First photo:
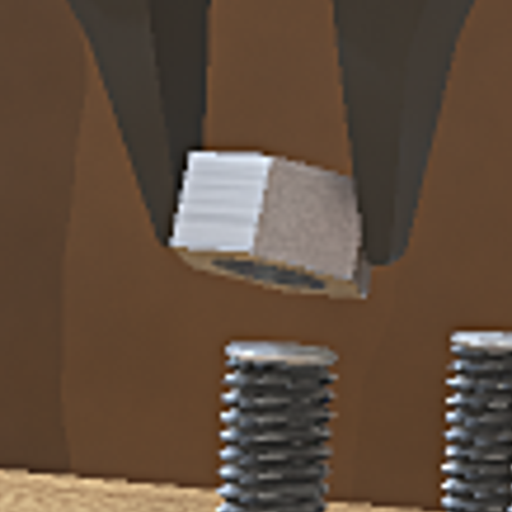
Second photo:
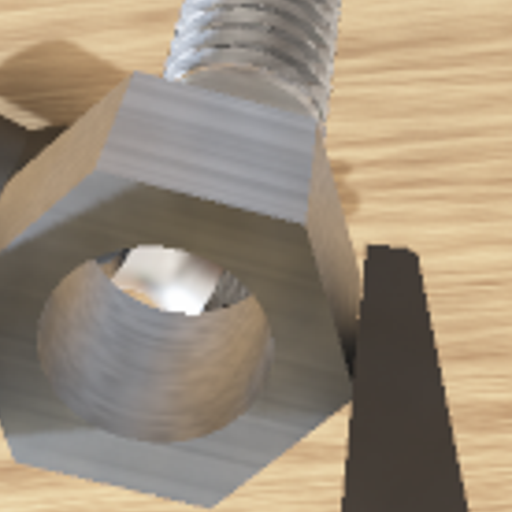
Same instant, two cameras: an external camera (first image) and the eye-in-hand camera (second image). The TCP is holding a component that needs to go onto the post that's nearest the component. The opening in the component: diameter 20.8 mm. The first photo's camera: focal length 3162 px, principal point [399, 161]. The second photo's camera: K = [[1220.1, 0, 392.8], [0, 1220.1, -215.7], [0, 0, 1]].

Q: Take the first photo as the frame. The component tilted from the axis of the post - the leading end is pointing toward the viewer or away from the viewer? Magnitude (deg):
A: toward, 13°
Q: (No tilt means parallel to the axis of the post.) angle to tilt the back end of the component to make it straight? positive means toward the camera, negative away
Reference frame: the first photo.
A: +13°
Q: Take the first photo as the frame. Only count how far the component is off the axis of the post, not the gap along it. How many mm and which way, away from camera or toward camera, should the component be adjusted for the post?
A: 2 mm toward the camera.
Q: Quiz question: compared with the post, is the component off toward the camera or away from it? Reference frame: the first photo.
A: Away from it
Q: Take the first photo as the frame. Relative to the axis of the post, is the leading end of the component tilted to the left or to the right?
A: left
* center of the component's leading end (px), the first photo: [269, 273]
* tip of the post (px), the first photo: [281, 348]
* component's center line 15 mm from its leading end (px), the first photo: [286, 189]
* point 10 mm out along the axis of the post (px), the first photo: [285, 290]
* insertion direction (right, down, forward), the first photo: [-0.06, 1.00, 0.04]
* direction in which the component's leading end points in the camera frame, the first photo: [-0.20, 0.96, -0.18]
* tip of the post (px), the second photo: [237, 134]
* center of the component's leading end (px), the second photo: [186, 227]
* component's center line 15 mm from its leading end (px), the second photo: [159, 331]
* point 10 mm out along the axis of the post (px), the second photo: [223, 208]
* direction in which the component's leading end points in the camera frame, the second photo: [0.00, -0.28, 0.96]
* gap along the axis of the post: 13 mm
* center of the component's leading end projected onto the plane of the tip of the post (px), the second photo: [208, 132]
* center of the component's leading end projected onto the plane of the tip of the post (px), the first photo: [265, 347]
